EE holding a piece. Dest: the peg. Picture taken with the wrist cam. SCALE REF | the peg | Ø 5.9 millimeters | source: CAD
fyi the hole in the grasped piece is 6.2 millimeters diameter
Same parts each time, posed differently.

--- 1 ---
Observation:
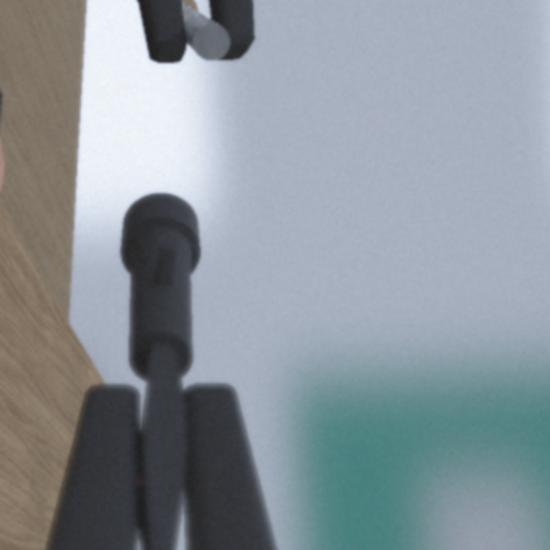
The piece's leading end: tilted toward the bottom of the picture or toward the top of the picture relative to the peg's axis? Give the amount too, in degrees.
Up, 9°

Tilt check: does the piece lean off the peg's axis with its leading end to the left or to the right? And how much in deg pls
Right, 5°

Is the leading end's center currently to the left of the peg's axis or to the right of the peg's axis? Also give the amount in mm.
Left, 9.4 mm

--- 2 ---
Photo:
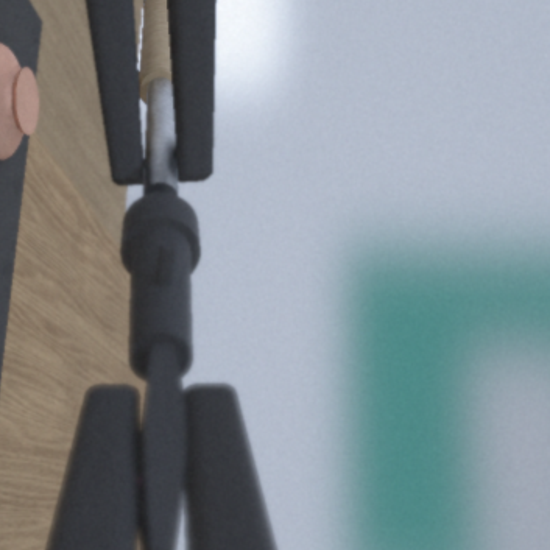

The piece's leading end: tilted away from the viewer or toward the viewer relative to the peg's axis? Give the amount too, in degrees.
0°

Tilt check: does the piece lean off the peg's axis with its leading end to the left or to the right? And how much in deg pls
0°

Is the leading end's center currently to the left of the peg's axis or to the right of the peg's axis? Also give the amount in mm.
0.0 mm

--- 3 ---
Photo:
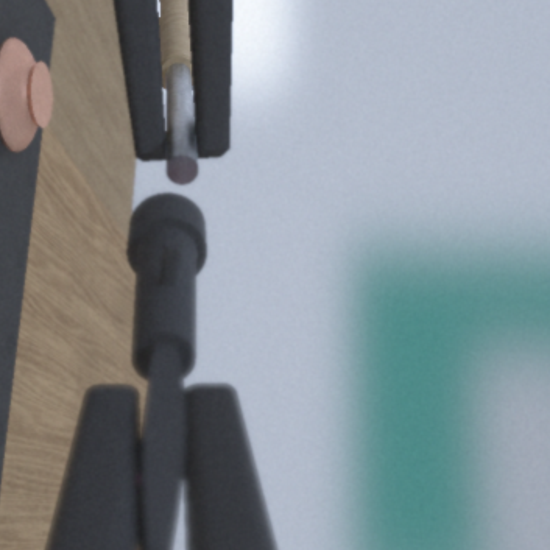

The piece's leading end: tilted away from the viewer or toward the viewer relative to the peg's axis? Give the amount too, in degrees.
0°

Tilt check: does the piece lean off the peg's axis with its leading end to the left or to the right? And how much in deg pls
Right, 1°

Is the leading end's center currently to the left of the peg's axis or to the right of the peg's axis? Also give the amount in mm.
Left, 2.6 mm

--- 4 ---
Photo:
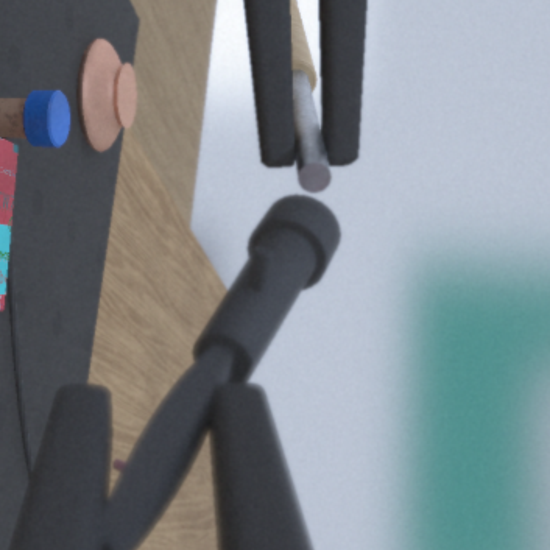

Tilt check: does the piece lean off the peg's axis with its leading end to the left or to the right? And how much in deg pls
Right, 20°

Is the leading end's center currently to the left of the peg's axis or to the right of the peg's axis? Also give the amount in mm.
Left, 3.2 mm

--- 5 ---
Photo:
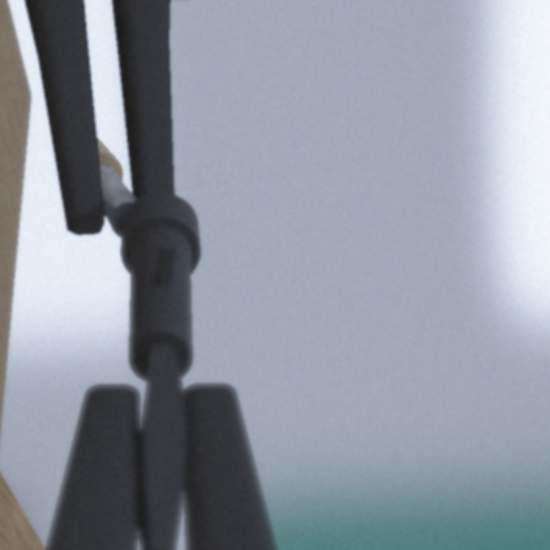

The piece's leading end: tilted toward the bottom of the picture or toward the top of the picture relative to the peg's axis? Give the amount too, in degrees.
Up, 17°

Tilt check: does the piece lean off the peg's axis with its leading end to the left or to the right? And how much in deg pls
Right, 8°

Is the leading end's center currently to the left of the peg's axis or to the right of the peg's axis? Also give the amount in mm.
Right, 4.7 mm

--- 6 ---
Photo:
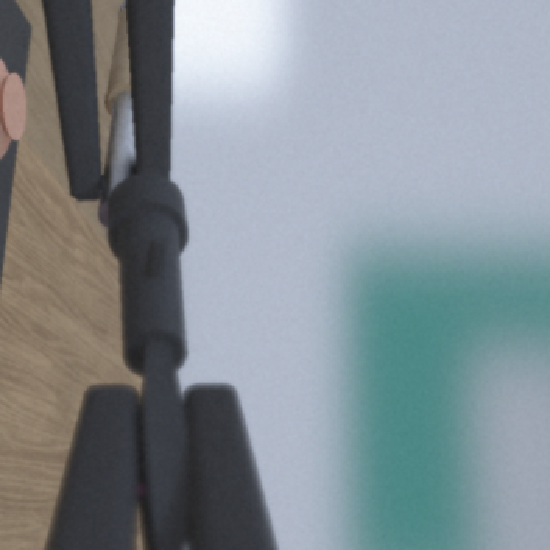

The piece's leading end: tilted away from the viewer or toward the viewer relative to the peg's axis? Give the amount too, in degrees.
Toward, 5°

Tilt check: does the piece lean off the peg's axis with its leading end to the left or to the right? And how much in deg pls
Left, 3°

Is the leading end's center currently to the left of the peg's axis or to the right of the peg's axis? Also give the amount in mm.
Right, 4.8 mm

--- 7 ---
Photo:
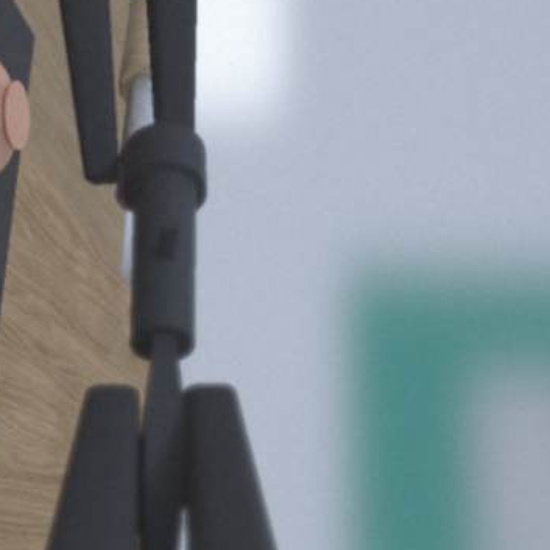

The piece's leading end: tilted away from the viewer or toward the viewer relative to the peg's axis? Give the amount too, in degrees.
Toward, 21°

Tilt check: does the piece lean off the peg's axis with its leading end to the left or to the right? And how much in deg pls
0°

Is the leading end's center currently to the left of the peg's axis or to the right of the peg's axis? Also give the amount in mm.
Right, 4.3 mm

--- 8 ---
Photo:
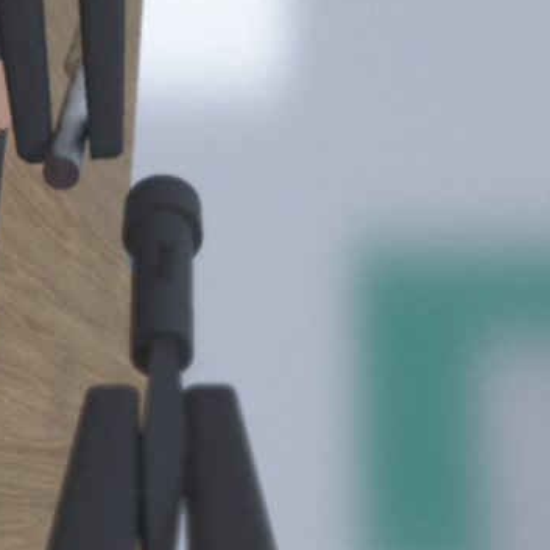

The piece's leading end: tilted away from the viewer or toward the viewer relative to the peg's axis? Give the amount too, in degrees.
Toward, 5°

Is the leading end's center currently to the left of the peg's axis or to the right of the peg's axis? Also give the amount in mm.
Right, 16.2 mm
